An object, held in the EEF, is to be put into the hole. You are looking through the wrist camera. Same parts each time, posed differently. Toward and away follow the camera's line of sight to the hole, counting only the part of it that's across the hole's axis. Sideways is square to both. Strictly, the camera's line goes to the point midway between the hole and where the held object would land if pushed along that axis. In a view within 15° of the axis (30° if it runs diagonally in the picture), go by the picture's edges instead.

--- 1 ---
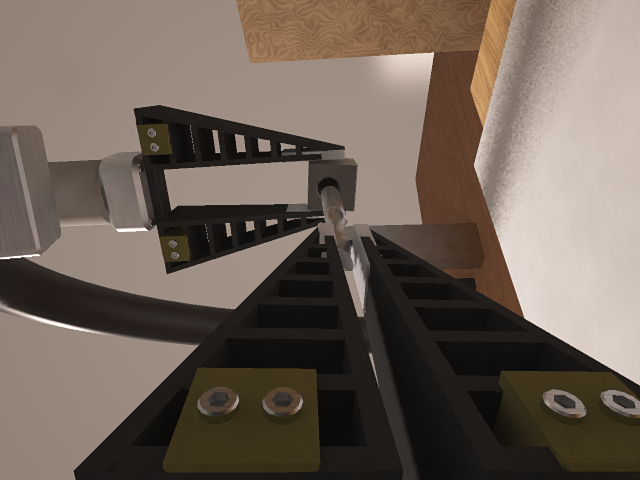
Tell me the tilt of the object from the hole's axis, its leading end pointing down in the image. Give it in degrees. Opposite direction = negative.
0.0

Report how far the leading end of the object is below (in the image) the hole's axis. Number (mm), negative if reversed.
0

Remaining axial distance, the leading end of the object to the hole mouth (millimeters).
Can't tell exactly from nearly end-on: probably 0 to 27 mm. A side view would help.

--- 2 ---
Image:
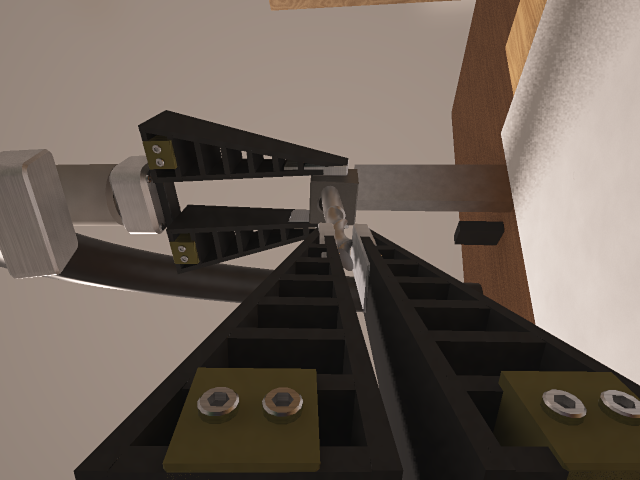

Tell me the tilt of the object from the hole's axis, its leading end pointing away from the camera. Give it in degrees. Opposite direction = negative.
9.5

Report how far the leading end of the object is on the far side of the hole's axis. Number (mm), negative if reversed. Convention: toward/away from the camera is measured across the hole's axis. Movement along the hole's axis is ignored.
-12

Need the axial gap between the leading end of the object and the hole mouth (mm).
11 mm

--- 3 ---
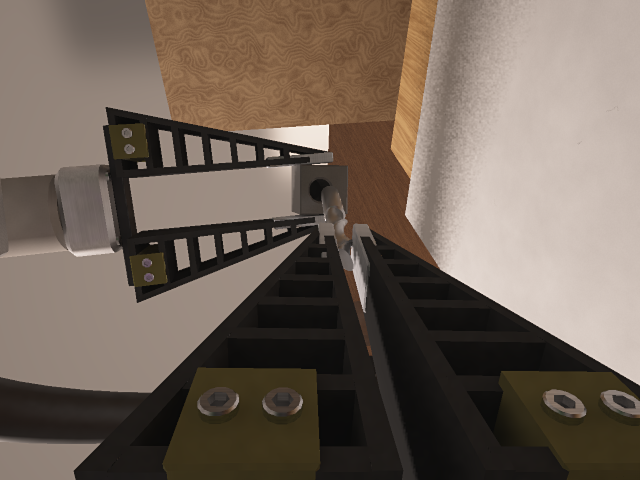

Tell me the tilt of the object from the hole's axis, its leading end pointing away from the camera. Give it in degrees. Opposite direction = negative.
12.1

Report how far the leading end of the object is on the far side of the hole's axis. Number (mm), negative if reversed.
4

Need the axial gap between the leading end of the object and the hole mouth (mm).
4 mm

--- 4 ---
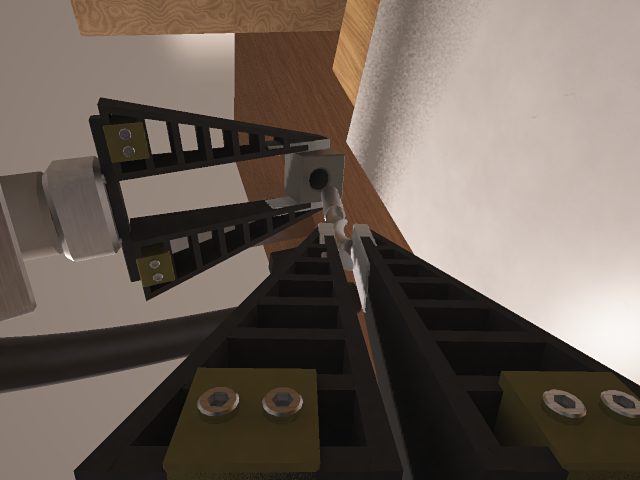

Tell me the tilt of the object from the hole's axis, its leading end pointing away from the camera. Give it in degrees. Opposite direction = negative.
23.6

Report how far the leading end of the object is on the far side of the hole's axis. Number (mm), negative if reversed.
3

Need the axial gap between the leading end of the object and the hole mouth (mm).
13 mm

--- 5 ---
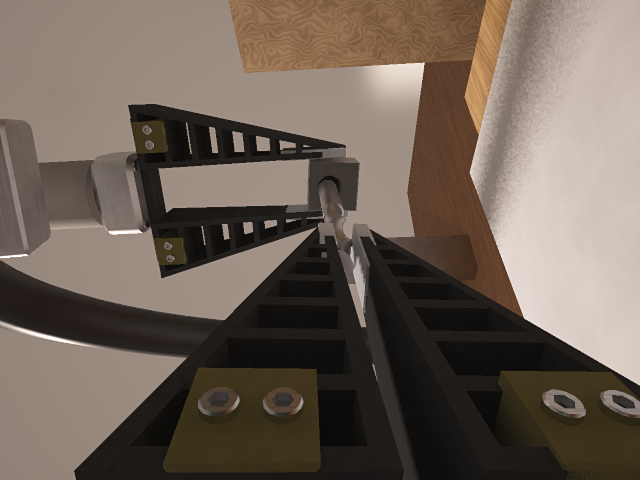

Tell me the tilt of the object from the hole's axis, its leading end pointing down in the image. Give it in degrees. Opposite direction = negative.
-4.5

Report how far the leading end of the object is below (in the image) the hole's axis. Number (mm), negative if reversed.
-1

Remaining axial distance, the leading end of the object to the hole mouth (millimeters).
Can't tell exactly from nearly end-on: probably 0 to 19 mm. A side view would help.

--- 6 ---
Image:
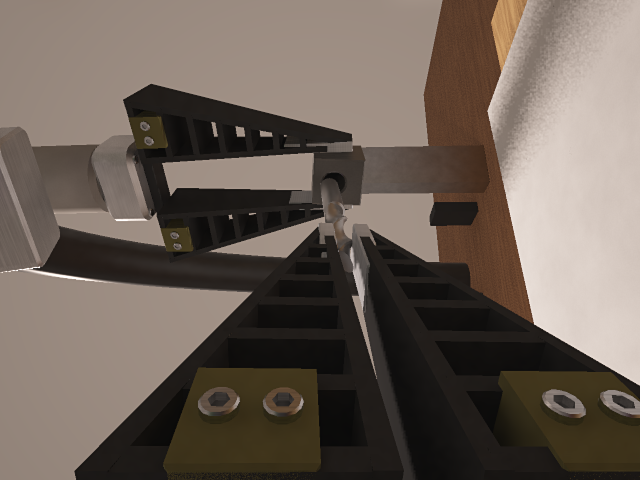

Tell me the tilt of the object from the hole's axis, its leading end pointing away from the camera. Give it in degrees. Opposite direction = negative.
8.1

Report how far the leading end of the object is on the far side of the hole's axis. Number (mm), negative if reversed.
0

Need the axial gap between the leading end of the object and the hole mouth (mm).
3 mm

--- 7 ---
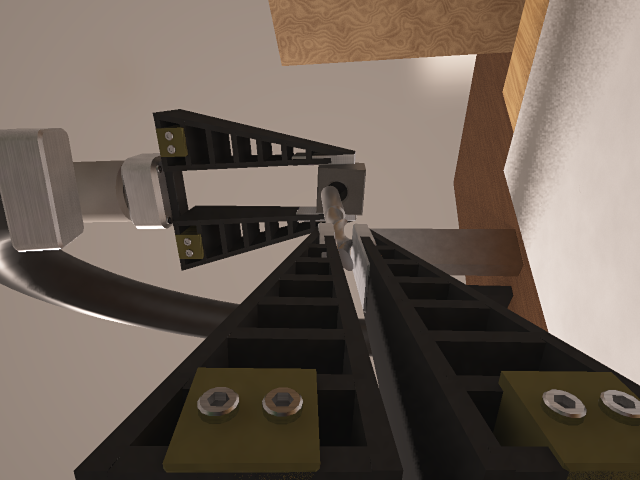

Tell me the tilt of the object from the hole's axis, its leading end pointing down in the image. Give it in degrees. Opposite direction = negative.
-0.1

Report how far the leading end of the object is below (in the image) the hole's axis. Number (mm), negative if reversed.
-3

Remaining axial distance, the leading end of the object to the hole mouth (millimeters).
Can't tell exactly from nearly end-on: probably 3 to 30 mm. A side view would help.

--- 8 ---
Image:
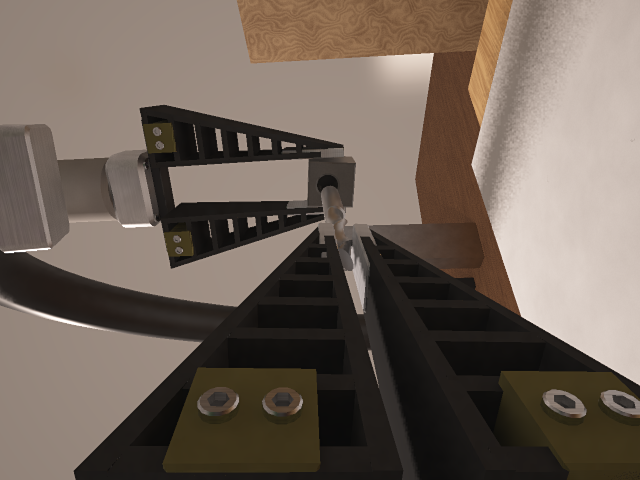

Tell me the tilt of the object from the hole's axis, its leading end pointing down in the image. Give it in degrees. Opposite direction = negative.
0.0

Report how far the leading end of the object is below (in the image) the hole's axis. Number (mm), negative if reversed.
0

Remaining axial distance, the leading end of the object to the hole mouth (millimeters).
Can't tell exactly from nearly end-on: probably 9 to 36 mm. A side view would help.
